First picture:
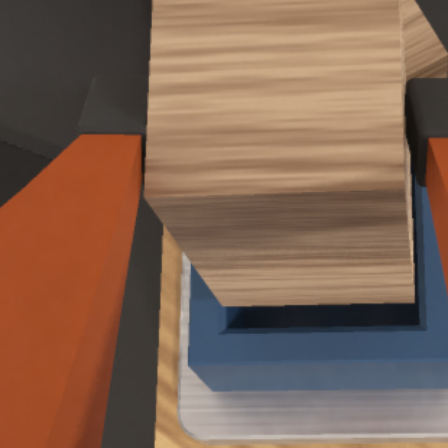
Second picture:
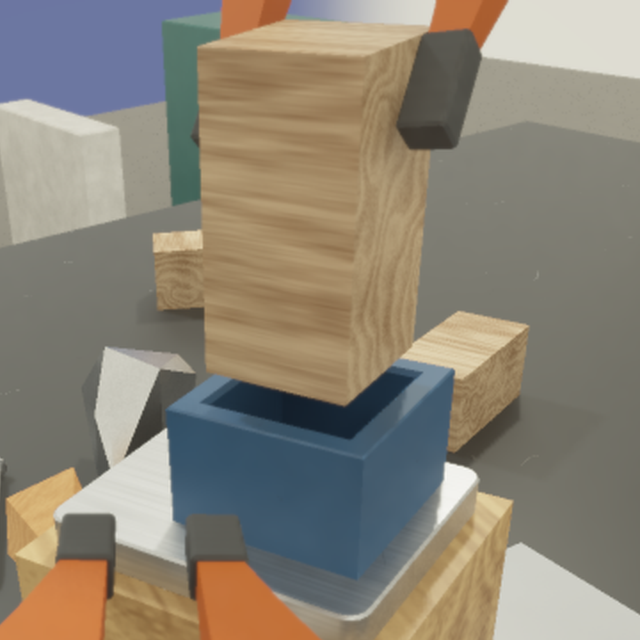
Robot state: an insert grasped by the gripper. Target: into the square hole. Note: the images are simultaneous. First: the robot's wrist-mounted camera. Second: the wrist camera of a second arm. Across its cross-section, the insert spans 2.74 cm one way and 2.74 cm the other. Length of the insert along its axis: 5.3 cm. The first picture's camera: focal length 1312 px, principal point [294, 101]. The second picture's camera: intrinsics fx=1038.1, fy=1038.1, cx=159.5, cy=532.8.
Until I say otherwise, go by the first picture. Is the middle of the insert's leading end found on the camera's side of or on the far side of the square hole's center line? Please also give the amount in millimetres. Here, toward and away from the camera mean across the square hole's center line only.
1.2 mm to the far side
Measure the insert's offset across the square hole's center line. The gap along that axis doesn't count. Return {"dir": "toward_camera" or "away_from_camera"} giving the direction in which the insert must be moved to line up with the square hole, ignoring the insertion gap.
{"dir": "toward_camera"}
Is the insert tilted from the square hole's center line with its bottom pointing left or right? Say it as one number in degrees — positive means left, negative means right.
-1
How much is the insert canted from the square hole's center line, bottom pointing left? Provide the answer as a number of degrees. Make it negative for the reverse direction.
-1
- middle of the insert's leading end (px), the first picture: [317, 211]
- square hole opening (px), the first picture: [321, 231]
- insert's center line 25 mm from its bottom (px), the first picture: [300, 156]
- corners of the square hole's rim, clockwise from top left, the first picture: [228, 144], [413, 138], [419, 324], [224, 327]
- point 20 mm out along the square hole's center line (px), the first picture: [310, 191]
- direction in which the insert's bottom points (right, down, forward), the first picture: [0.10, 0.36, 0.93]
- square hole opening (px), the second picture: [312, 387]
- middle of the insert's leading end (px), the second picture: [310, 359]
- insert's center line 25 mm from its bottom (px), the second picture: [315, 221]
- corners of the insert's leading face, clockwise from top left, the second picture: [205, 371], [281, 319], [412, 346], [345, 405]
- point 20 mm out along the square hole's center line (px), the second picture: [315, 283]
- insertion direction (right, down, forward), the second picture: [0.06, 0.83, 0.55]
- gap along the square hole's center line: 6.1 mm
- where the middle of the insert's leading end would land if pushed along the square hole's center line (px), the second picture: [309, 389]
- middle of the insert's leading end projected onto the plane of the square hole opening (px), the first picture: [320, 223]
